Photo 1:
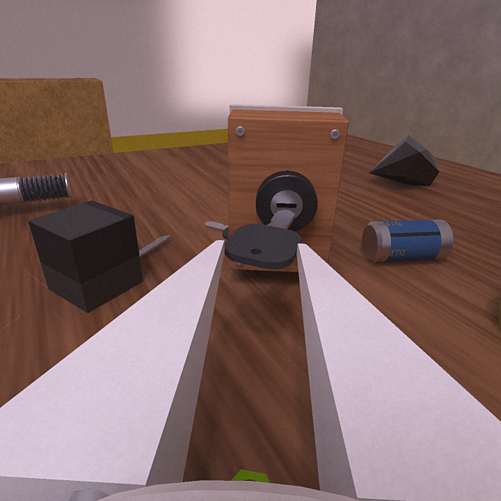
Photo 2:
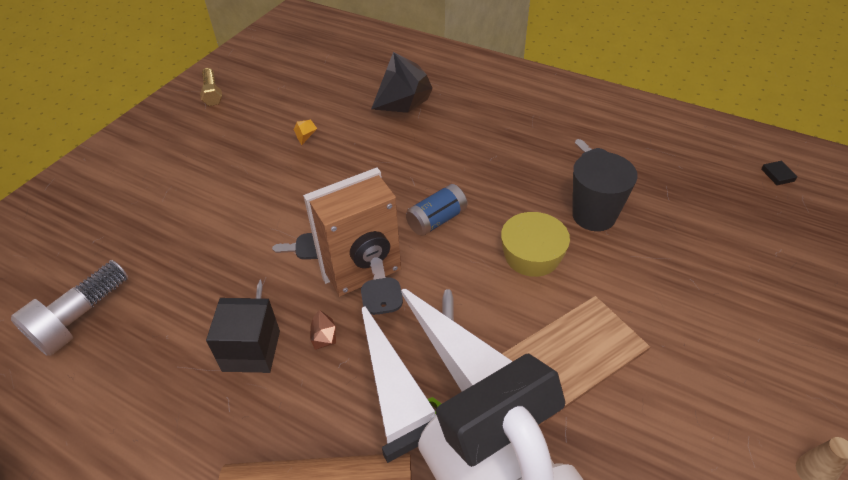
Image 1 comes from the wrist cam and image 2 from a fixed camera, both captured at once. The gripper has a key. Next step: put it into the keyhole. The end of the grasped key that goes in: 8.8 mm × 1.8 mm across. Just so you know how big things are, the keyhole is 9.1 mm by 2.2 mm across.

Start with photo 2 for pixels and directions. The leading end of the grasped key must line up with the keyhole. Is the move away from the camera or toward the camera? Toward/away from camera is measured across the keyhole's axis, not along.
toward
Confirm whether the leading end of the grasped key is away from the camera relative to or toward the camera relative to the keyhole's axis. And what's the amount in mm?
away, 1.5 mm
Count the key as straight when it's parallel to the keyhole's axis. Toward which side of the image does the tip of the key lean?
Right
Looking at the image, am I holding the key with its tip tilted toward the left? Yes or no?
No
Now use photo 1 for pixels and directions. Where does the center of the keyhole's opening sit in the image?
(286, 205)
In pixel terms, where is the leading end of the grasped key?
(287, 211)
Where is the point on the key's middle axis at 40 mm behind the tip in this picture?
(256, 254)
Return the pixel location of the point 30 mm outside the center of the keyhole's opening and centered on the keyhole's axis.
(289, 234)
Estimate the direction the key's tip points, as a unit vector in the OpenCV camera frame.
[0.36, -0.47, 0.80]
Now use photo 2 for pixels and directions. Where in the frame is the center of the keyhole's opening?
(372, 253)
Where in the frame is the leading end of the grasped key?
(375, 258)
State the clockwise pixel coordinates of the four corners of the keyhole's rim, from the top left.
(366, 255), (378, 250), (378, 252), (366, 257)
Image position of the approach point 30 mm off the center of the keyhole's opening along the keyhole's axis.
(392, 282)
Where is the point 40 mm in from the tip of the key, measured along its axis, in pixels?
(383, 305)
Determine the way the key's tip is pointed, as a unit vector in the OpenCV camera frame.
[-0.18, -0.75, 0.63]
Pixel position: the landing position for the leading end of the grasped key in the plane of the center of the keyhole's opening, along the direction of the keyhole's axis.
(372, 254)
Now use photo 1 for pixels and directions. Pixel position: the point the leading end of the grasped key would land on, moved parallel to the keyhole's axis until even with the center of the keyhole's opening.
(286, 208)
